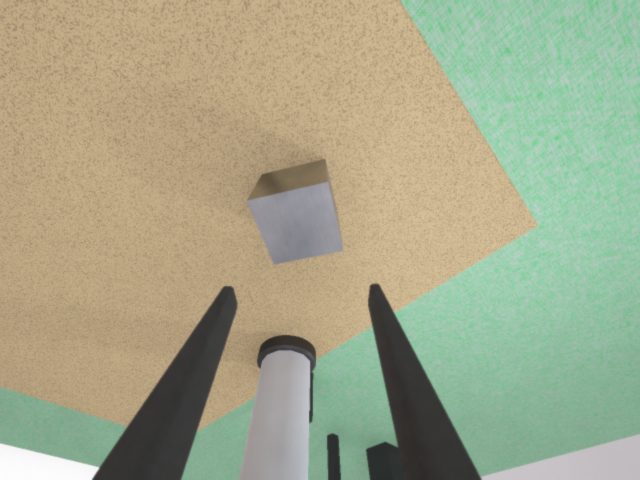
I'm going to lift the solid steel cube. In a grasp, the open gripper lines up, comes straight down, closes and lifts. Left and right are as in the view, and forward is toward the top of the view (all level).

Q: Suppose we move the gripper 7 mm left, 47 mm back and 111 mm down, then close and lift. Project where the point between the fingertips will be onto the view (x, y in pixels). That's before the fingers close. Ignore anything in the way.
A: [302, 249]

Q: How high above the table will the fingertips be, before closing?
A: 32 mm

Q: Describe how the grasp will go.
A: It slips out of the fingers as they lift.

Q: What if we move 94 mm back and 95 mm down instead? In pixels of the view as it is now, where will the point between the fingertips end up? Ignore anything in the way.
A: [310, 294]

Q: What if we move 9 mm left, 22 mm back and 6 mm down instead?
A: [289, 314]

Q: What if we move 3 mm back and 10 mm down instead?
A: [303, 286]

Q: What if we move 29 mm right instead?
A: [355, 294]
